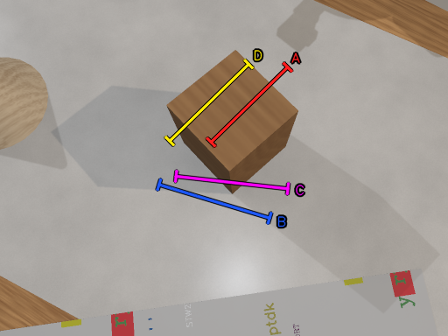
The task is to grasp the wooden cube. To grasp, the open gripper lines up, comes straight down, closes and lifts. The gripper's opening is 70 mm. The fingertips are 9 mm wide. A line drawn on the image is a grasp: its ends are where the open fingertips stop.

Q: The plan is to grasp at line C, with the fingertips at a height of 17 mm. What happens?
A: It slips out as the fingers close.
